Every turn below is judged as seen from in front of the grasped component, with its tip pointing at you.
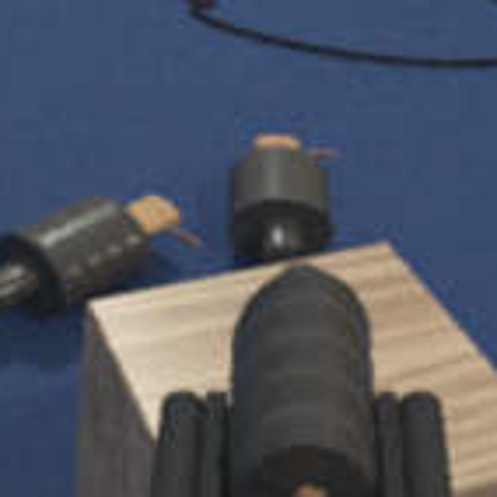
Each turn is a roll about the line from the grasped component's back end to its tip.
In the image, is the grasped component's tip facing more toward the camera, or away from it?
Away
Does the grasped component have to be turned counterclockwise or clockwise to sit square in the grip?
Clockwise
